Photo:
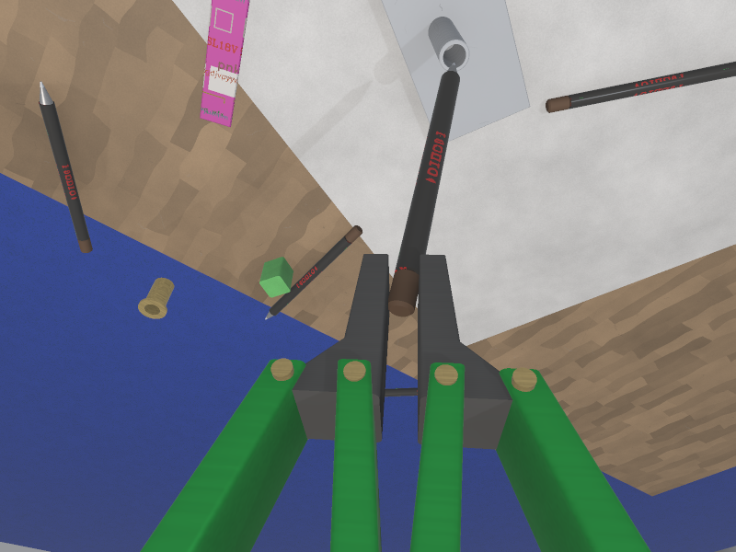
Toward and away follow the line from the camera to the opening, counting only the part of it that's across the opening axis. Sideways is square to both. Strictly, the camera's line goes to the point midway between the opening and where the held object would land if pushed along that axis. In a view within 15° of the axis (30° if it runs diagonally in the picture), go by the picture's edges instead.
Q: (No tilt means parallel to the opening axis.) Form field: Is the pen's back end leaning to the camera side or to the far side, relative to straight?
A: The back end leans 4.2° to the far side.
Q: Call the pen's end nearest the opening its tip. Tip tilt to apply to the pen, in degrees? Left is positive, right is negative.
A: +19.3°
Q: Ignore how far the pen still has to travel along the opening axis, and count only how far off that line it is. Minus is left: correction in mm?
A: 1.5 mm
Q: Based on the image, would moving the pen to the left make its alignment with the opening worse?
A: Yes
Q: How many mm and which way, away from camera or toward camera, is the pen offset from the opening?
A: 1.1 mm toward the camera.
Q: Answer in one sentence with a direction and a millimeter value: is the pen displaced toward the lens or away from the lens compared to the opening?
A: It is displaced 1.1 mm toward the lens.
